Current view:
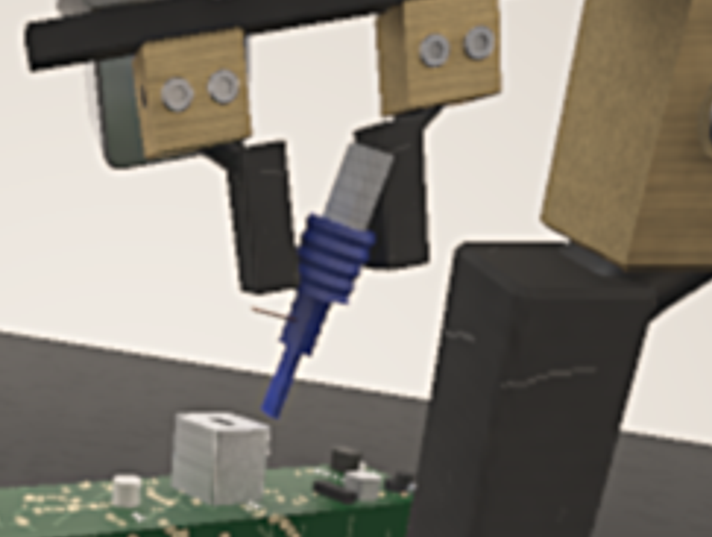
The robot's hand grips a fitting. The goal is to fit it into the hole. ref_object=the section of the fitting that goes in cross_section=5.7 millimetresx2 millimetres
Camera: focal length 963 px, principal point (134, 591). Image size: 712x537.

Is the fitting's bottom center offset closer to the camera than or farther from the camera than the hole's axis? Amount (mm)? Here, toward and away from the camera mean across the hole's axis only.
Can't tell exactly from this view: probably between 1.0 mm farther and 15.0 mm farther. A closer look or another angle would help.

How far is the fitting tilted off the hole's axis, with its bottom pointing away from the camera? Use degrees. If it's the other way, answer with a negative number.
5

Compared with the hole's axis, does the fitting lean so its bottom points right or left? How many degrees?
left, 15°

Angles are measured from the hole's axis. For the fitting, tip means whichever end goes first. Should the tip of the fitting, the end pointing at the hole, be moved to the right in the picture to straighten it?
Yes

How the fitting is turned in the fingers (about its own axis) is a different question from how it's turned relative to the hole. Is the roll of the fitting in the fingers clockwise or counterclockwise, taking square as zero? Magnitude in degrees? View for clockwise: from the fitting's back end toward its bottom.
Can't tell exactly from this view: probably between 2° counterclockwise and 50° counterclockwise. I'd look again from closer, or from another side.

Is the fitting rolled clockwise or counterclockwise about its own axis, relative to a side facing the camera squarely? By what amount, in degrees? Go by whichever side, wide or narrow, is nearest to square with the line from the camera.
Unclear from this view: probably between 18° counterclockwise and 66° counterclockwise. I'd look again from closer, or from another side.

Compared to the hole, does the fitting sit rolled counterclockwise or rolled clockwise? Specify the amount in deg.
Can't tell exactly from this view: somewhere between 15° clockwise and 34° counterclockwise. A closer look or another angle would help.

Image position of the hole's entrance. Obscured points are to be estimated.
(222, 421)

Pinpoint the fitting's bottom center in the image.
(269, 413)

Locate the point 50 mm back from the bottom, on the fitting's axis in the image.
(368, 154)

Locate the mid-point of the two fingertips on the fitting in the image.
(332, 278)

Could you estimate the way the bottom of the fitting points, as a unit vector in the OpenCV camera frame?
[-0.29, 0.85, 0.44]

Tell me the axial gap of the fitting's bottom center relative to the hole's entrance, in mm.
1.2 mm

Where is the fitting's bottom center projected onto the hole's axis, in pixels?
(222, 415)

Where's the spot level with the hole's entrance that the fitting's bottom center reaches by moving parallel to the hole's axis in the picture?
(269, 419)

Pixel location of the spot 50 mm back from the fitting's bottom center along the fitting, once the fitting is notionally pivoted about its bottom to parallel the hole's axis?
(298, 142)
